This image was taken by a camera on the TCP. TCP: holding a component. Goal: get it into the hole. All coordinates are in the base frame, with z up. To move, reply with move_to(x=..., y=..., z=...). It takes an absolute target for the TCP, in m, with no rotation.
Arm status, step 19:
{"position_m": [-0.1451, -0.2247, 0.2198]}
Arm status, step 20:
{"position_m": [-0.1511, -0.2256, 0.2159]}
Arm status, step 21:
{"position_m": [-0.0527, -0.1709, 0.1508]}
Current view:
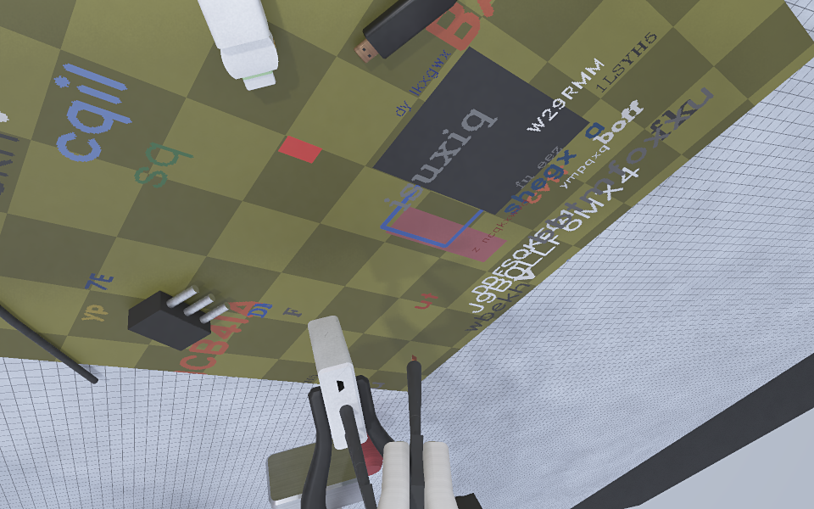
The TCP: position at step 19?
[-0.1451, -0.2247, 0.2198]
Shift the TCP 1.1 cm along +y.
move_to(x=-0.0527, y=-0.1599, z=0.1508)
